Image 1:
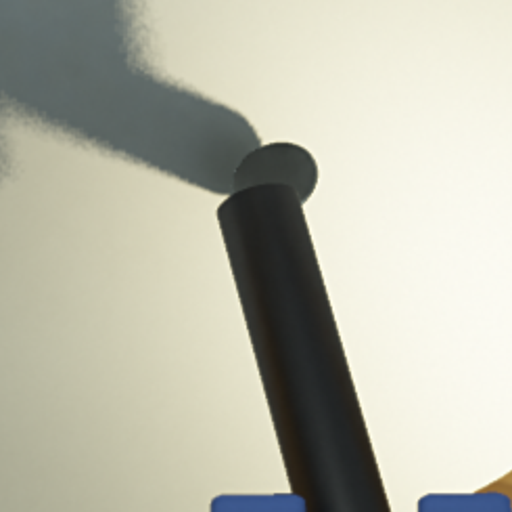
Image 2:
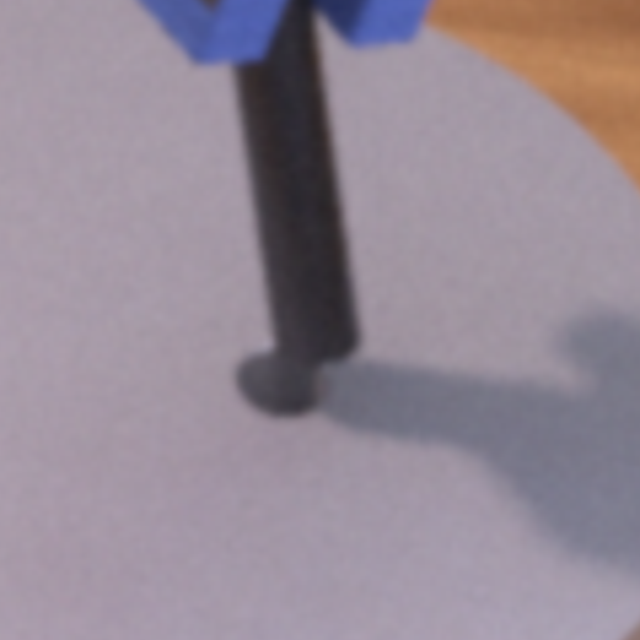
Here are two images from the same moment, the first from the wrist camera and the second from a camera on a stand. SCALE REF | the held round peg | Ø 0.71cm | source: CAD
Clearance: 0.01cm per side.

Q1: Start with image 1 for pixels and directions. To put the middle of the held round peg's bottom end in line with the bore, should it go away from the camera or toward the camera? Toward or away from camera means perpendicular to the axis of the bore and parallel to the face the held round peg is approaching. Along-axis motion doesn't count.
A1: Away
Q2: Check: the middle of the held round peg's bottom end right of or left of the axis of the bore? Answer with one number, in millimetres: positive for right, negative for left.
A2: -2
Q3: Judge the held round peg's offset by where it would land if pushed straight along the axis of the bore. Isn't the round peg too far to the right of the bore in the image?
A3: No
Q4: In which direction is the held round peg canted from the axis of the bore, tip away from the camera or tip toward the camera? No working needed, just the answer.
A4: Toward
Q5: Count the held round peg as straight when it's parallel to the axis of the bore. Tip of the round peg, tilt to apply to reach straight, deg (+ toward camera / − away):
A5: -26.0°
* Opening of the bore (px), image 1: x=275, y=180
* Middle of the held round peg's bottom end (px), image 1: x=257, y=204
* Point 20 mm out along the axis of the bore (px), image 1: x=347, y=324
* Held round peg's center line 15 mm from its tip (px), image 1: x=303, y=369
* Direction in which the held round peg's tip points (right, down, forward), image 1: [-0.28, -0.91, 0.32]
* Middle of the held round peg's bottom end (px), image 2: x=318, y=345
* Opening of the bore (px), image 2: x=282, y=380
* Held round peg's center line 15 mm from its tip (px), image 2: x=293, y=175
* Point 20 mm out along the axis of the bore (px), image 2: x=309, y=217
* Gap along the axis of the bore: 4 mm
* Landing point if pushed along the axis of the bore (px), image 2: x=313, y=374
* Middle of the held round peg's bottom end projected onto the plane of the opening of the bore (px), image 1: x=246, y=180
